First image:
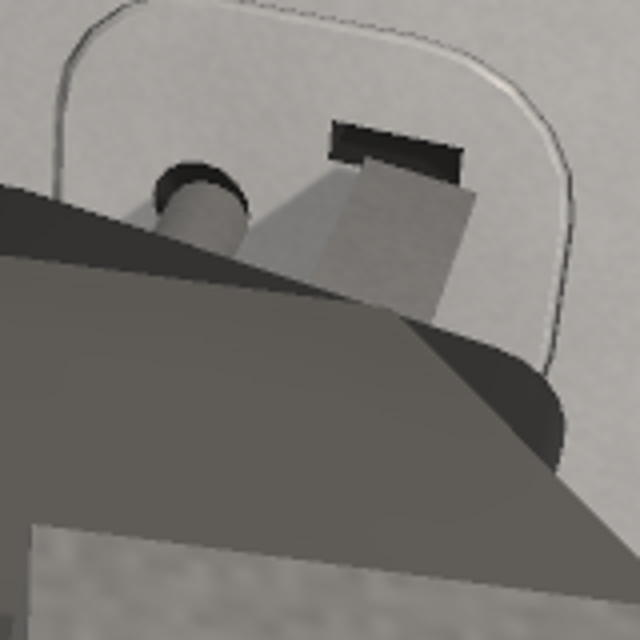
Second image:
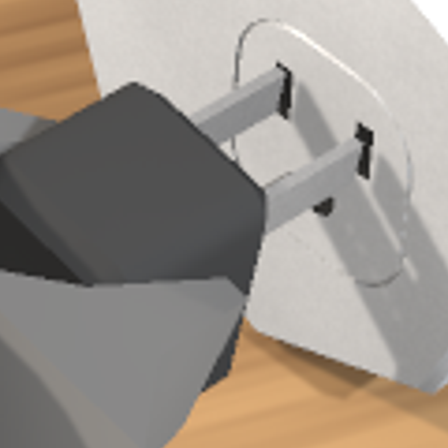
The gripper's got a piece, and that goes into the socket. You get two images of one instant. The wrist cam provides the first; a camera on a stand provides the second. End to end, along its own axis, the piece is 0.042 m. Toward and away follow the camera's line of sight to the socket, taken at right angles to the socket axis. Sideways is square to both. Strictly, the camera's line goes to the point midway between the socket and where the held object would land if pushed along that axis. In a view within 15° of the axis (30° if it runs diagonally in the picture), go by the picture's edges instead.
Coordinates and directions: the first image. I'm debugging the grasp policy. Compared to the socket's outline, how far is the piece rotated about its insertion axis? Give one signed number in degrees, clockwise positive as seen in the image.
7°
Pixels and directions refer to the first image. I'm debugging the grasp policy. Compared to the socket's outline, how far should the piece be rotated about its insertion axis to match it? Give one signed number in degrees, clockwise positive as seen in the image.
-7°
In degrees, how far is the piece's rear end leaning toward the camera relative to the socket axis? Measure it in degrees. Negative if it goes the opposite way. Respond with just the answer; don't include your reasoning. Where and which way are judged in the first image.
1
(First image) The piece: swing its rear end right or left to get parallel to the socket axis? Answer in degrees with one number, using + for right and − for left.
-1
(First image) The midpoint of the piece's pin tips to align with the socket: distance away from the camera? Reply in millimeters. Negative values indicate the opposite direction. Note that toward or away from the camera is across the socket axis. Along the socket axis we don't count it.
0
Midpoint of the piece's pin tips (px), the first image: (307, 246)
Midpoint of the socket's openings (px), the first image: (297, 228)
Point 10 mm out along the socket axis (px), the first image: (248, 322)
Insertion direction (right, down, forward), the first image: [0.39, -0.40, 0.83]
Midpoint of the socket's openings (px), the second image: (319, 154)
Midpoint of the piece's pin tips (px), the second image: (309, 153)
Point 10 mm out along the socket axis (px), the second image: (255, 195)
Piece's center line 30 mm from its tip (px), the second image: (109, 272)
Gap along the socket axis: 2 mm
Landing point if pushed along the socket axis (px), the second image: (319, 147)
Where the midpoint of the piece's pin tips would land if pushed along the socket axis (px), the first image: (315, 231)
